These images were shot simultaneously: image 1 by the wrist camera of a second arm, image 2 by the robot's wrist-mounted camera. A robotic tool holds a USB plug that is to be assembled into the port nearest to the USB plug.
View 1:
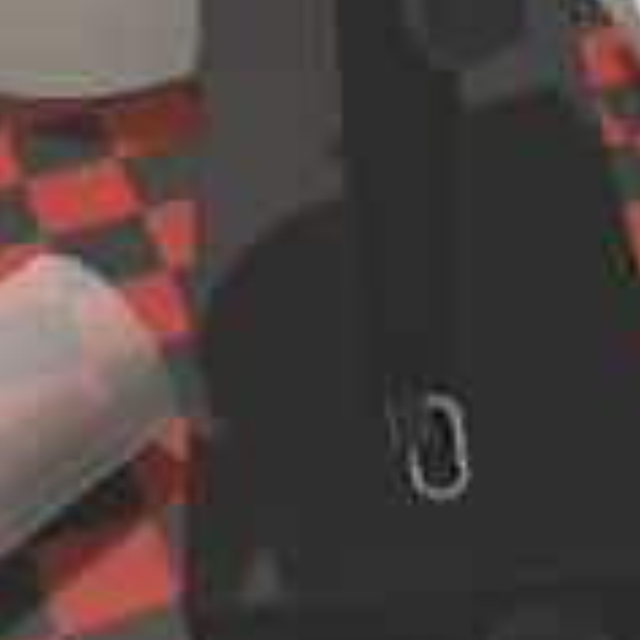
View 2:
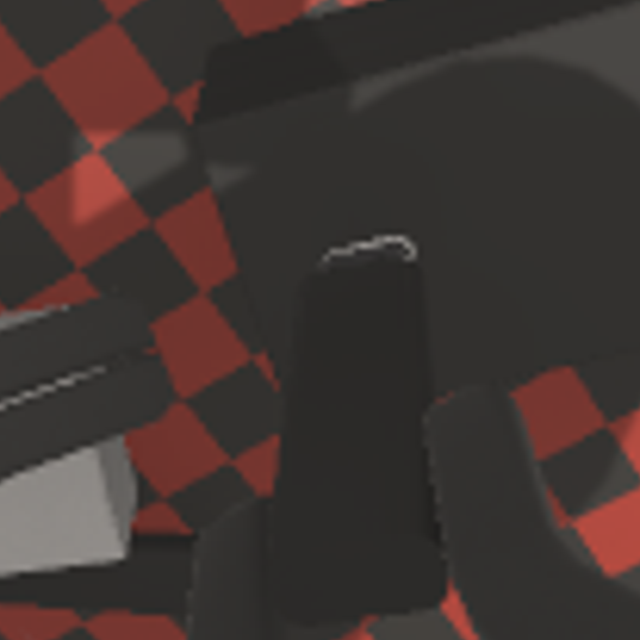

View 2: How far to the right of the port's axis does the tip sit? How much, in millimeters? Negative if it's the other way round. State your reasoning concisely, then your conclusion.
Tip at [362, 259], port at [366, 261]
Gap along the axis ≈ 3.8 mm
Pushed straight in, it lands at [361, 244]
Its miss has a component of 3.0 px to the left
Scale that way ≈ 10.18 px/mm
Offset = 3.0 / 10.18 = 0.3 mm
So: -0.3
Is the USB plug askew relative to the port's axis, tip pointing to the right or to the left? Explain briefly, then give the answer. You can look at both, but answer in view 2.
Tip at [362, 259]
30 mm back along its center line: [360, 432]
If it were straight, that would be at [381, 418]
The difference has a component of 22.2 px to the left
At about 13.33 px/mm, that's 22.2 / 13.33 = 1.7 mm
Its tail end leans asin(1.7 / 30) = 3° that way, so its tip points to the right
So: right
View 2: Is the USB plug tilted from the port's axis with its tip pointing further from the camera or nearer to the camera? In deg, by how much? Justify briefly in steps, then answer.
Tip at [362, 259]
30 mm back along its center line: [360, 432]
If it were straight, that would be at [381, 418]
The difference has a component of 11.2 px further from the camera
At about 11.45 px/mm, that's 11.2 / 11.45 = 1.0 mm
Its tail end leans asin(1.0 / 30) = 2° that way, so its tip points nearer to the camera
So: 2 deg nearer
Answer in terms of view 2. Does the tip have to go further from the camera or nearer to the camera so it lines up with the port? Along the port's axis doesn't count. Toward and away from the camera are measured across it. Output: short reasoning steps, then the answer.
View 2: tip at [362, 259], port at [366, 261]
View 1: tip at [407, 409], port at [436, 446]
Let g be the gap along the axis, d the offset away from view 2's camera, and s the offset to the right in view 2
s ≈ -0.3 mm
In view 2 it looks -0.2 mm out along the axis: 0.4 g + 0.92 d = -0.2
In view 1 it looks 2.6 mm out along the axis: 0.69 g - 0.07 d + 0.72 s = 2.6
Solving: g = 3.9 mm, d = -1.9 mm
So: further
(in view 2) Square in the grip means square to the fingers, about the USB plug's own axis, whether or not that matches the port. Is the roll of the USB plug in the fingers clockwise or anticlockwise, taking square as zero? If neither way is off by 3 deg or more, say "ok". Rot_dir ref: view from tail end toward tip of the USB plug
clockwise
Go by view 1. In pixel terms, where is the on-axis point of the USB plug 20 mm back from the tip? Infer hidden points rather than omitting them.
[402, 179]
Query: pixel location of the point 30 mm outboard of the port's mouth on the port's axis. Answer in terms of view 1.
[420, 74]
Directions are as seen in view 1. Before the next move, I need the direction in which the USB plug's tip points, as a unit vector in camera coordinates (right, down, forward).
[0.03, 0.62, 0.78]
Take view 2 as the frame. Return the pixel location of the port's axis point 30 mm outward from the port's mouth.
[384, 413]
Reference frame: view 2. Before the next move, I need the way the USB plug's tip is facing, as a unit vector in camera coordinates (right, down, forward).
[0.07, -0.49, 0.87]
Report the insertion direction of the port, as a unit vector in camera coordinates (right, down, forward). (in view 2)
[0.02, -0.45, 0.89]
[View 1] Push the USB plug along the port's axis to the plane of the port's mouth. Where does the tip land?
[410, 448]
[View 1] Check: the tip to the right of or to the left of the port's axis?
left
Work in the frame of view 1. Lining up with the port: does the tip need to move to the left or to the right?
right
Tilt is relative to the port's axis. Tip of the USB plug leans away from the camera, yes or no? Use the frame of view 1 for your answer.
Yes
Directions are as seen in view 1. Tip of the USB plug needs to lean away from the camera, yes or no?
No
